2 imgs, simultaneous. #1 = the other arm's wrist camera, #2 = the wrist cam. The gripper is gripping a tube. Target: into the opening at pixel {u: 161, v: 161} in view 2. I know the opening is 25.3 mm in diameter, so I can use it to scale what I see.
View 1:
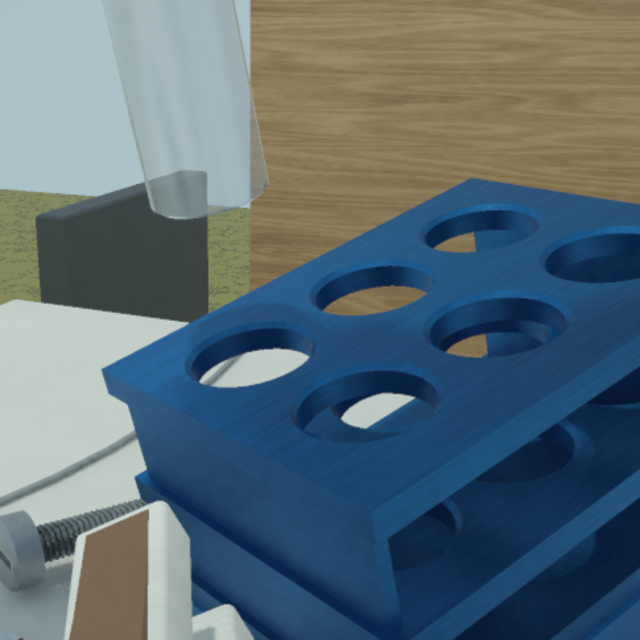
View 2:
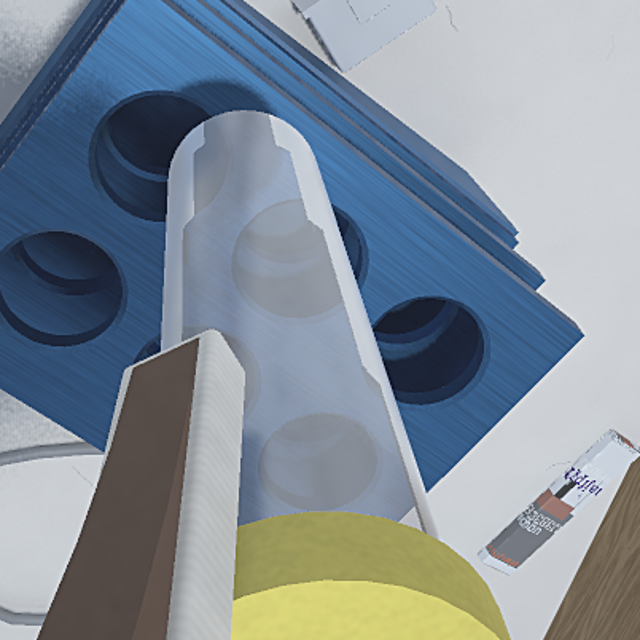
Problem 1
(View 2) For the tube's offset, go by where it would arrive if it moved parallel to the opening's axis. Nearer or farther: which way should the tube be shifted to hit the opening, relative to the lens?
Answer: Farther

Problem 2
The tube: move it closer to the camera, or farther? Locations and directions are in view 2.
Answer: Farther

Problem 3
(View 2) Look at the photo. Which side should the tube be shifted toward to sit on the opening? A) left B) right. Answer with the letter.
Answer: A

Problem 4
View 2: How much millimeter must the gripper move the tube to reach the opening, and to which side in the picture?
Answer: 14.4 mm to the left
